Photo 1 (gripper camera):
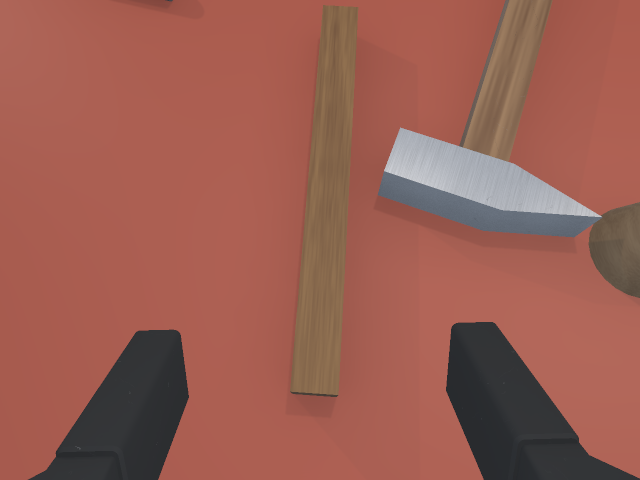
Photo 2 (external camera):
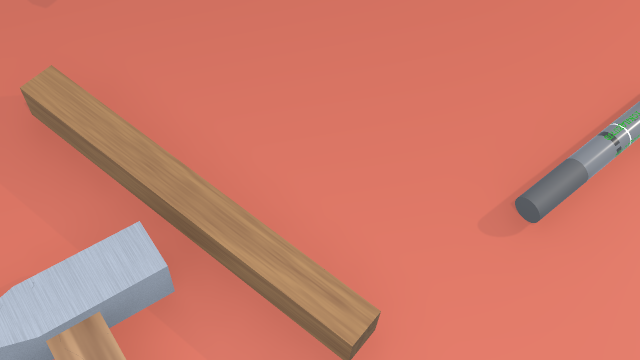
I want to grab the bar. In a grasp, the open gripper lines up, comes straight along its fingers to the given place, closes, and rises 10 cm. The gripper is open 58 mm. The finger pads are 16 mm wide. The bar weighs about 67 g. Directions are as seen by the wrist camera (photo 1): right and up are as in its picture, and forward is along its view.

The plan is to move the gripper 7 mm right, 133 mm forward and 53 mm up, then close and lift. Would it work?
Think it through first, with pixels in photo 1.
Open fingertips: (274, 188) and (390, 186)
Their height above the table: 30 mm
Way in: clear.
Between the pads: nothing. They close 2 mm short of it.
Answer: No.

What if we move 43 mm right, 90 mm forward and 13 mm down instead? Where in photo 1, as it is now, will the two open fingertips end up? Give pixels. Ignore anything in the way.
(351, 338) and (492, 335)

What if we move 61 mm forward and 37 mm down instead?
(235, 424) and (400, 420)
